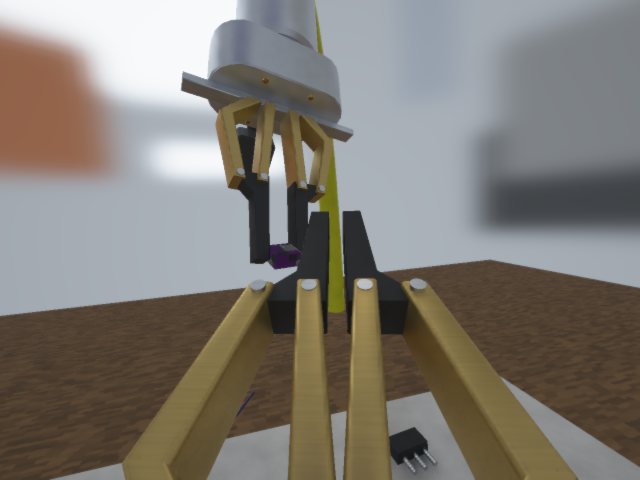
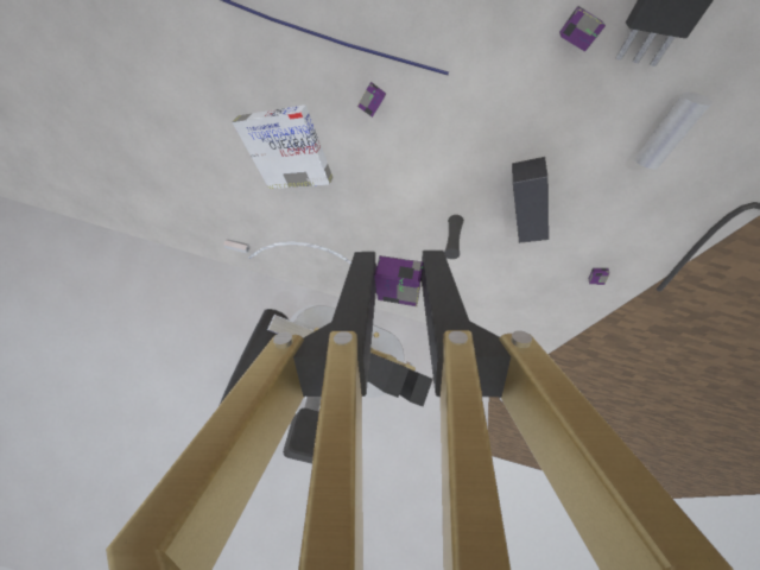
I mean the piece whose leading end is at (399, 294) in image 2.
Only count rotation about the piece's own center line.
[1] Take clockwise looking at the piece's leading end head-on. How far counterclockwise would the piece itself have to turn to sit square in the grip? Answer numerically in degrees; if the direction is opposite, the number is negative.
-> -11
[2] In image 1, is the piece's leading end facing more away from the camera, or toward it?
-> toward
